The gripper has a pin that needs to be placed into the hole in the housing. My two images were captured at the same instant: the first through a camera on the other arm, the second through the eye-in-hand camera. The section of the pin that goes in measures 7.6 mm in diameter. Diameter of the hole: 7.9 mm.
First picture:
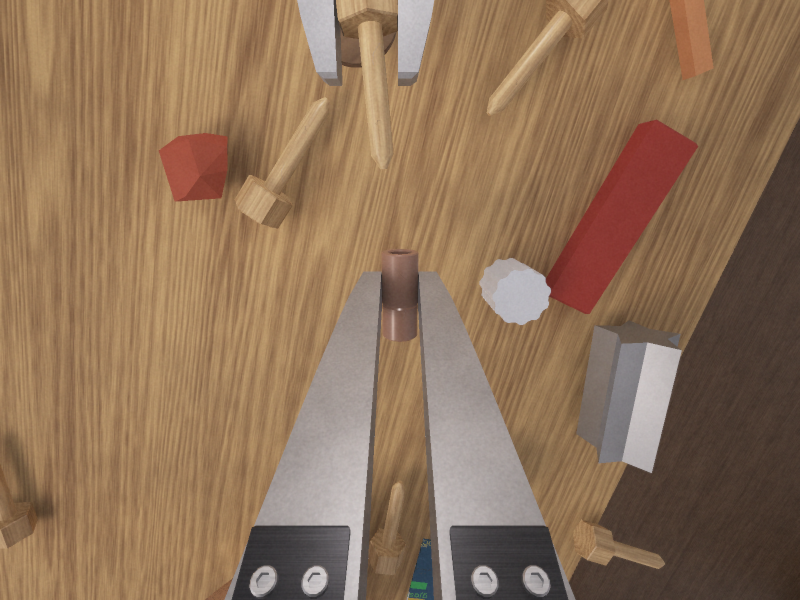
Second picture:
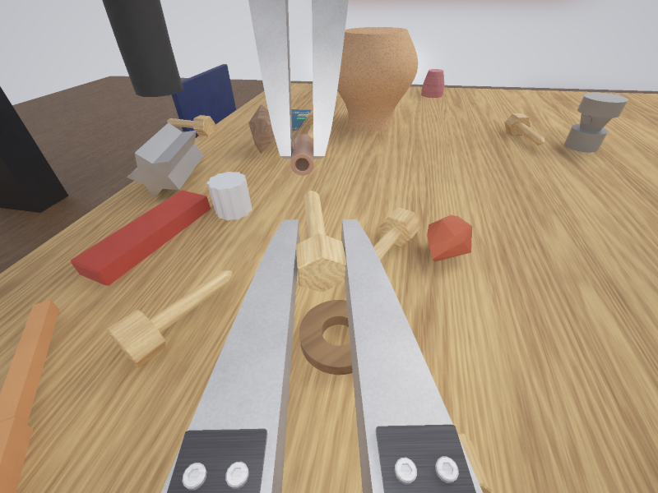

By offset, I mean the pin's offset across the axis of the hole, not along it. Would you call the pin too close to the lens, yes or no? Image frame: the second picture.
No
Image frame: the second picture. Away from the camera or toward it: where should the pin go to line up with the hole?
Toward it
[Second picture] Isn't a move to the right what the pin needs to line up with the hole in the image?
No
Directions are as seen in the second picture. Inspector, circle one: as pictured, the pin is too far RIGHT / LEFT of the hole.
Right
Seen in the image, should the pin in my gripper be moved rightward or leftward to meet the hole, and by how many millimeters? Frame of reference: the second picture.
Leftward, 6 mm
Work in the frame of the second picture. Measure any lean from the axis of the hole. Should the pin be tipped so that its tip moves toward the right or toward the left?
Its tip should move toward the right.
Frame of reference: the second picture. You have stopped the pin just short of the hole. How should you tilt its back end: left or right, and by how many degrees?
Left, 6°
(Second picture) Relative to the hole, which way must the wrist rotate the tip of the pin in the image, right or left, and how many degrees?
Right, 6 degrees
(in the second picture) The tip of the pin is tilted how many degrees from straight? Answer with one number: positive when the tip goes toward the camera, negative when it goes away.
+4°
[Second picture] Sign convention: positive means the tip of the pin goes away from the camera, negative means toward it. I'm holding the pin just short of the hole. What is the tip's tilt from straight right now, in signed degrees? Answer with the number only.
-4
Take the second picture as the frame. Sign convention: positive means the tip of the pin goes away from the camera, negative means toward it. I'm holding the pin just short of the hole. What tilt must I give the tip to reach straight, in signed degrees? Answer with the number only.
4
